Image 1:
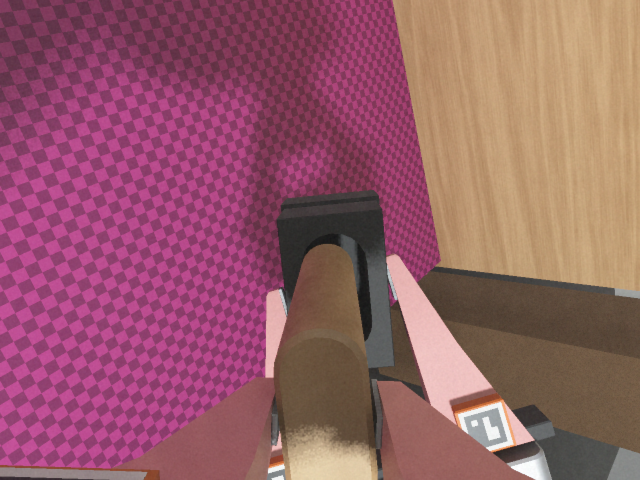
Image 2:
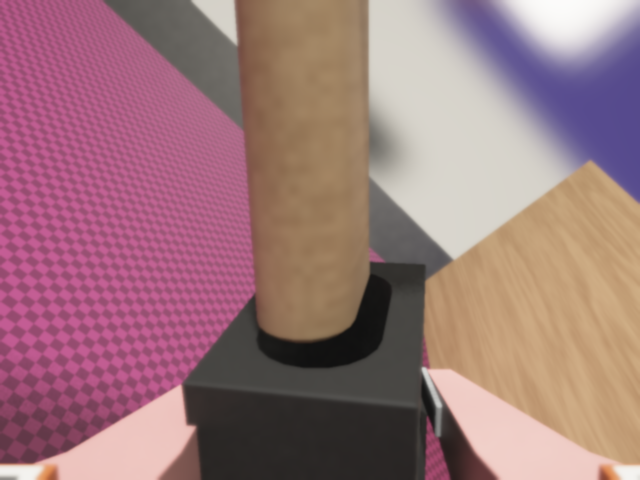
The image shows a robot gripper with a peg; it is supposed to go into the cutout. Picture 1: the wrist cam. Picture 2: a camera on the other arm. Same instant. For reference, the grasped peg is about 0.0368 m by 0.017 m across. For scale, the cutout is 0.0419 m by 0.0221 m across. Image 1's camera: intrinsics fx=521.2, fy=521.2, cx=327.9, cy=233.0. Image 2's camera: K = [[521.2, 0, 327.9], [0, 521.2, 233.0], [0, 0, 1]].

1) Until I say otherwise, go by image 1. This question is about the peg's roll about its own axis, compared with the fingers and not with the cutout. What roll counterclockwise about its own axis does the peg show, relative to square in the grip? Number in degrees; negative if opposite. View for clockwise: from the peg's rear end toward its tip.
7
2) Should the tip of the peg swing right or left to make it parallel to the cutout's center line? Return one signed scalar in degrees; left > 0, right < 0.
0
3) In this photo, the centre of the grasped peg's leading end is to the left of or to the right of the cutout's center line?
Left
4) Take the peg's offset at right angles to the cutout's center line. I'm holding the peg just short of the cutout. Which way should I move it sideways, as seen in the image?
Right.
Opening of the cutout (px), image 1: x=337, y=294
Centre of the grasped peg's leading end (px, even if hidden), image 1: x=330, y=297
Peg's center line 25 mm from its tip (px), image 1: x=329, y=322
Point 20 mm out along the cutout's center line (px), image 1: x=337, y=313
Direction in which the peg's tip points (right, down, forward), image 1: [0.01, -0.17, 0.99]
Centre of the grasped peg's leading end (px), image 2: x=319, y=298
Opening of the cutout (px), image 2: x=330, y=309
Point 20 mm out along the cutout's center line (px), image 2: x=328, y=209
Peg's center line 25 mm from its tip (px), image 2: x=314, y=169
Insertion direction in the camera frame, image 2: [0.02, 0.95, 0.30]
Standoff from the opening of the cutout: 2 mm
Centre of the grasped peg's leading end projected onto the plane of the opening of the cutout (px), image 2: x=319, y=308
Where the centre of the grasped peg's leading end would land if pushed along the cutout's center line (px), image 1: x=330, y=295
